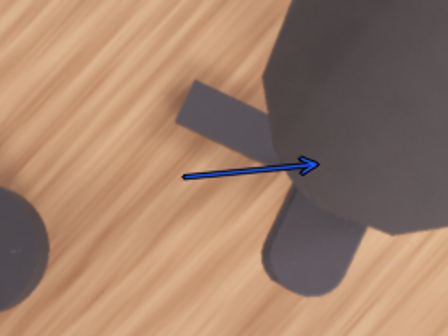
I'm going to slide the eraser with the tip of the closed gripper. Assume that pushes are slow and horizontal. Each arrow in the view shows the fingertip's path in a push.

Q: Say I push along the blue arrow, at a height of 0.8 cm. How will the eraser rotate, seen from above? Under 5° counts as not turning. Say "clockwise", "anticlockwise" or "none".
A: anticlockwise
